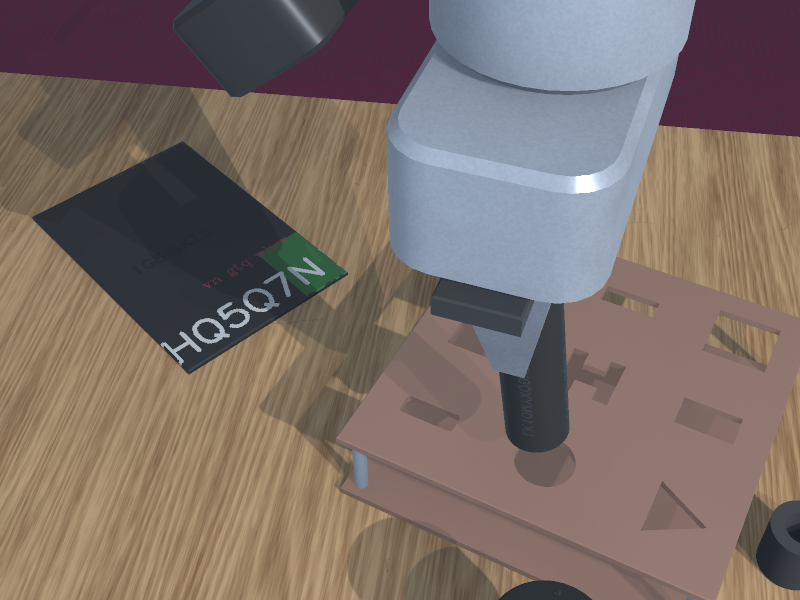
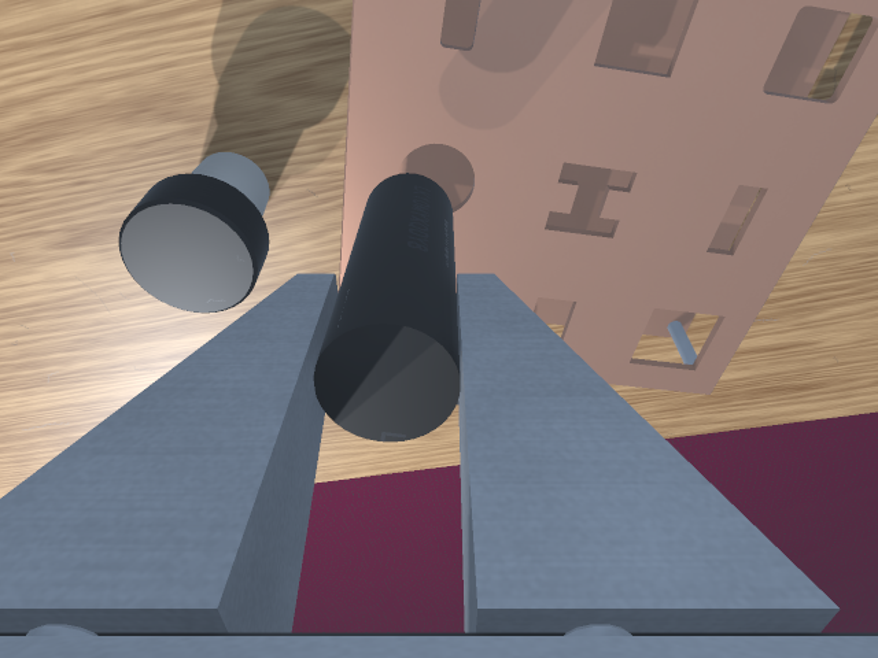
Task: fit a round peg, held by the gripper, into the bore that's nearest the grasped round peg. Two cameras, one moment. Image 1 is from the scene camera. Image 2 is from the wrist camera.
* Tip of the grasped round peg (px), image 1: (537, 427)
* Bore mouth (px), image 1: (544, 461)
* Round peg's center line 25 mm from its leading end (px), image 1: (533, 373)
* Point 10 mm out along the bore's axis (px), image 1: (547, 442)
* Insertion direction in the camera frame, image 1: [0.01, 0.69, 0.72]
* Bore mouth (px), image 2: (435, 181)
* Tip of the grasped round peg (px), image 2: (409, 216)
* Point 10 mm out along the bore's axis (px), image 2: (435, 199)
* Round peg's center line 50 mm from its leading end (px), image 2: (394, 332)
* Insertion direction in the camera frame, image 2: [0.00, -0.63, 0.78]
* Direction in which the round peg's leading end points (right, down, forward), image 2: [0.00, -0.52, 0.86]
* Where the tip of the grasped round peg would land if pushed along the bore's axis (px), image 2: (412, 170)
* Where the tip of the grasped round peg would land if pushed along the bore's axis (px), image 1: (531, 472)

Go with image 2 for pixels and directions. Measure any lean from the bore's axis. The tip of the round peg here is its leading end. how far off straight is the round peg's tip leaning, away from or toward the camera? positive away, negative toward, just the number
+8°

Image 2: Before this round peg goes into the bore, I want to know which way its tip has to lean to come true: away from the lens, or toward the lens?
Toward the lens

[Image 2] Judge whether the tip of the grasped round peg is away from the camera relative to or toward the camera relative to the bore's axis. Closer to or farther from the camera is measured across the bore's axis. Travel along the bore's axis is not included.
Toward

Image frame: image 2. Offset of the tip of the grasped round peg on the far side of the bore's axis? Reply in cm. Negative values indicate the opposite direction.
-0.27

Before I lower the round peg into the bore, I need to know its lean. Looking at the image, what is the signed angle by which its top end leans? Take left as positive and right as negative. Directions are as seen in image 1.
8°
